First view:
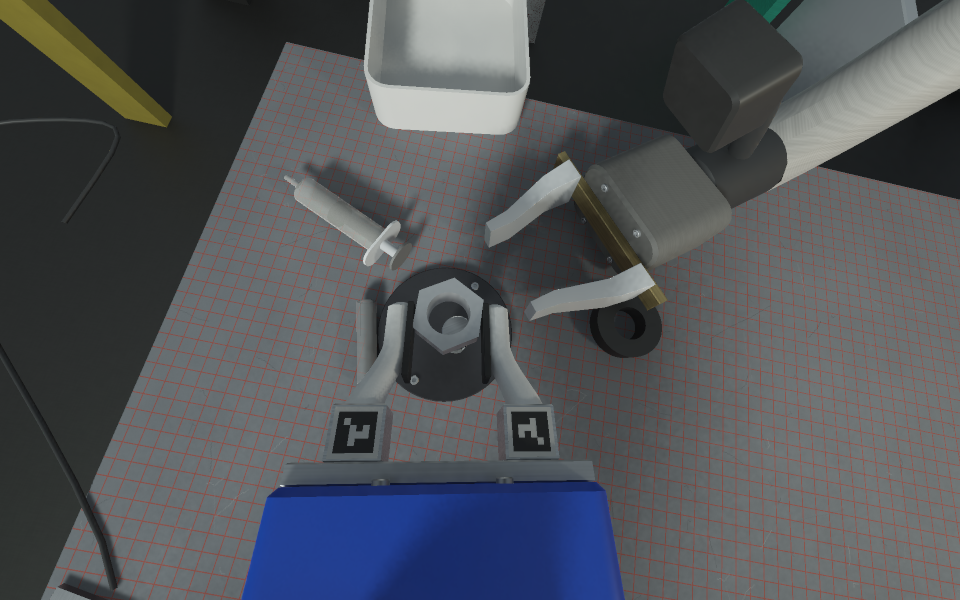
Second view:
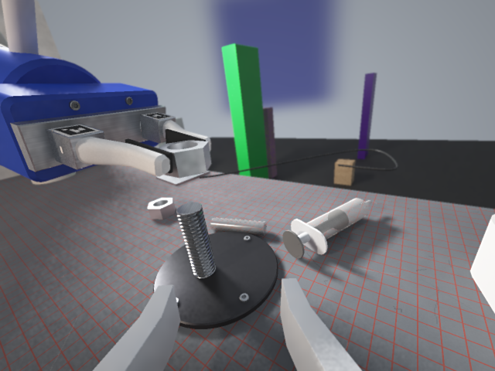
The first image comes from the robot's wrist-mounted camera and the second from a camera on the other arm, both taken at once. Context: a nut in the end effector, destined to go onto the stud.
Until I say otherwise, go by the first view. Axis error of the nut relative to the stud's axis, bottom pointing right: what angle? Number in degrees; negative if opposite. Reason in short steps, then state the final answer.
Bottom at [448, 320]
10 mm back along its center line: [448, 315]
If it were straight, that would be at [448, 316]
The difference has a component of 0.1 px left
At about 2.52 px/mm, that's 0.1 / 2.52 = 0.0 mm
Its upper end leans asin(0.0 / 10) = 0° that way
So: 0
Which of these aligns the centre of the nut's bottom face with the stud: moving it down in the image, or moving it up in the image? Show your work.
Bottom at [448, 320], stud at [457, 331]
Gap along the axis ≈ 23.2 mm
Pushed straight on, it lands at [448, 327]
Its miss has a component of 3.2 px up in the image
Scale that way ≈ 2.02 px/mm
Offset = 3.2 / 2.02 = 1.6 mm
So: Down
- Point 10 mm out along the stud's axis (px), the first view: [458, 328]
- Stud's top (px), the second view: [189, 207]
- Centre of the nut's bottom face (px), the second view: [187, 169]
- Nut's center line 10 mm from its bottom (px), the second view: [184, 152]
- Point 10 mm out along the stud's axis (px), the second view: [185, 192]
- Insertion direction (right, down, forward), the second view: [0.11, 0.91, 0.41]
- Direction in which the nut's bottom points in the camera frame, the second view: [0.05, 0.90, 0.42]
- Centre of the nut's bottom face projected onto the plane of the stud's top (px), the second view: [195, 204]
